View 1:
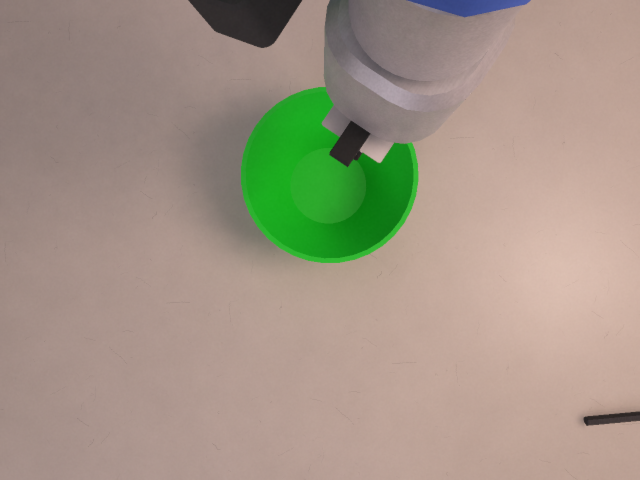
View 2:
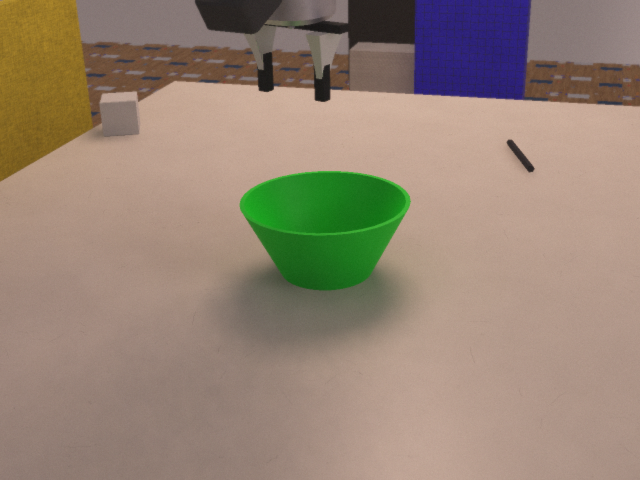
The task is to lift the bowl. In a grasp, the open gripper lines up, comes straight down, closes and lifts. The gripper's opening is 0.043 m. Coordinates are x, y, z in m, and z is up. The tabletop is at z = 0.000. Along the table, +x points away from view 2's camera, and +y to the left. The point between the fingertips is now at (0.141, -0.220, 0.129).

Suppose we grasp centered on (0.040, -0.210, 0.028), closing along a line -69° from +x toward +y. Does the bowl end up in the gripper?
No.
